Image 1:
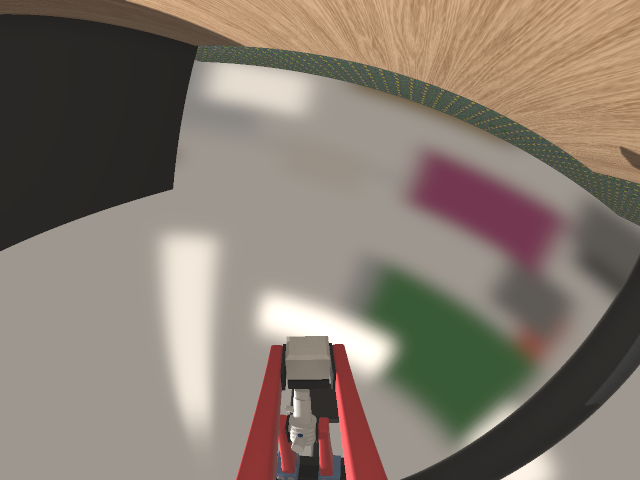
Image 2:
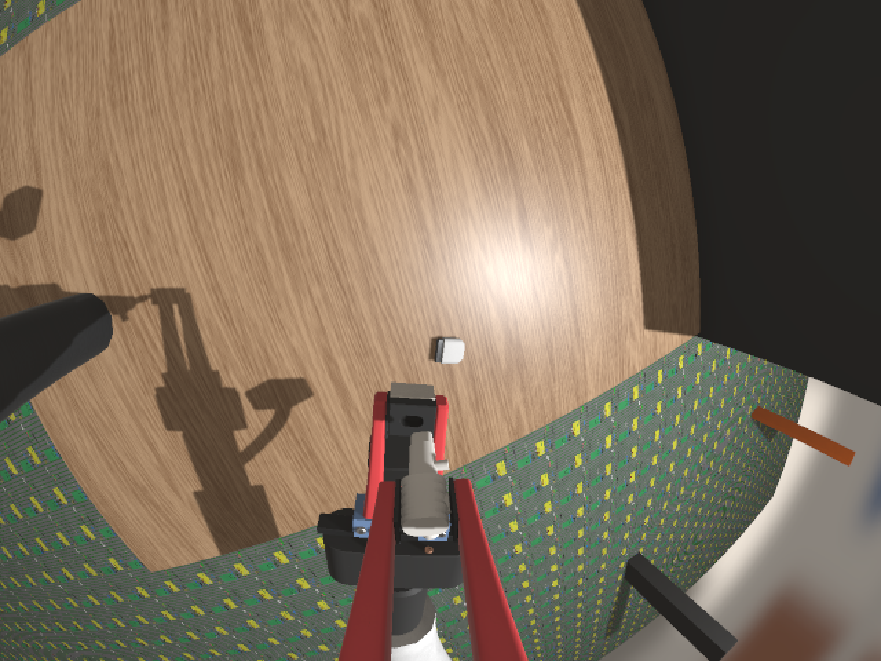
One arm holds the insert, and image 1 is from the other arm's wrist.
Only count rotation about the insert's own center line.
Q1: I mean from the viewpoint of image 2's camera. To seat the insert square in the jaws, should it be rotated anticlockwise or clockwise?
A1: Clockwise
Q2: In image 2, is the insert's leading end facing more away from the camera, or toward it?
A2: Away
